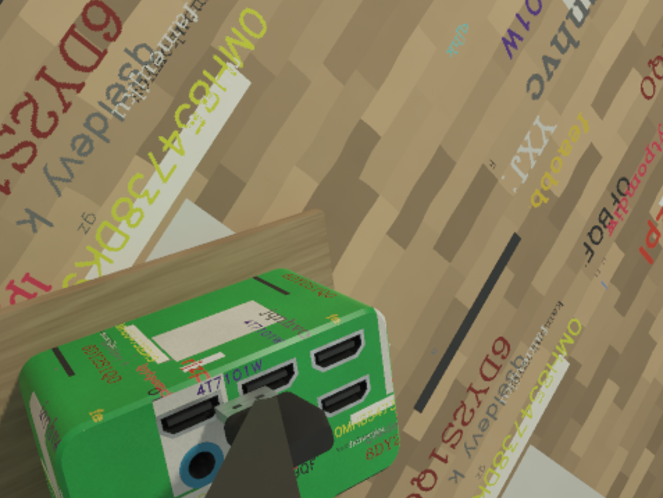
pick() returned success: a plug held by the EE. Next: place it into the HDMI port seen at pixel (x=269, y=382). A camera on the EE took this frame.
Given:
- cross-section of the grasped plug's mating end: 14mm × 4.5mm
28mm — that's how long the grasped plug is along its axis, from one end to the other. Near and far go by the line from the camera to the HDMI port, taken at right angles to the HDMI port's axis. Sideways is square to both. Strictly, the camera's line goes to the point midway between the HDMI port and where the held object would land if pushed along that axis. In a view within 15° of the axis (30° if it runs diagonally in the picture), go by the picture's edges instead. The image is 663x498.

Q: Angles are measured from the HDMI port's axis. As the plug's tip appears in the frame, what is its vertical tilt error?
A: Tip tilted down
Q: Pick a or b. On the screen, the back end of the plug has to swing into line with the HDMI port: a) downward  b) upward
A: a
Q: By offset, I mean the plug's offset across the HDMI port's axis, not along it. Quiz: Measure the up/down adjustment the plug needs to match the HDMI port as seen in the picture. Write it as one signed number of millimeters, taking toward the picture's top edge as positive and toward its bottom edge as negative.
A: +8.2 mm
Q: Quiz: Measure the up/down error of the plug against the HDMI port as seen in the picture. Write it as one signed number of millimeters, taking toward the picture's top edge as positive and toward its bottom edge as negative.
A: -8.2 mm
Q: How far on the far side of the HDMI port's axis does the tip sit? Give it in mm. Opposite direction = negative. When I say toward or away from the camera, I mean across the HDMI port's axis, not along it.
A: -2.9
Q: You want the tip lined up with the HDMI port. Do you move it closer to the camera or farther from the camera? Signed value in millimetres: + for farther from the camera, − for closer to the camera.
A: 2.9
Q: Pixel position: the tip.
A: [241, 404]
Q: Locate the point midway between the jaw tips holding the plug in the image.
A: [271, 429]
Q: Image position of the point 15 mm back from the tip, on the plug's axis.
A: [274, 426]
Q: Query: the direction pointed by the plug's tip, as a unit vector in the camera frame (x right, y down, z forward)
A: [-0.47, -0.07, 0.88]
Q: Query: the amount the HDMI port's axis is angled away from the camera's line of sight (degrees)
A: 39
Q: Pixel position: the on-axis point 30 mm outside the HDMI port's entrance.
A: [343, 439]
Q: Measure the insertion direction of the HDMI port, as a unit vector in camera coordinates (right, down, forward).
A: [-0.46, -0.17, 0.87]
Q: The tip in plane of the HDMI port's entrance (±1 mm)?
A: Yes
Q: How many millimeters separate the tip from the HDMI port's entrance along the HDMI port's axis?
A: 0.5 mm
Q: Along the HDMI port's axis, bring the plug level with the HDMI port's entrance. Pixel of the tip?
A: [240, 403]
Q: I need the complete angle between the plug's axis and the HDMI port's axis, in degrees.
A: 6
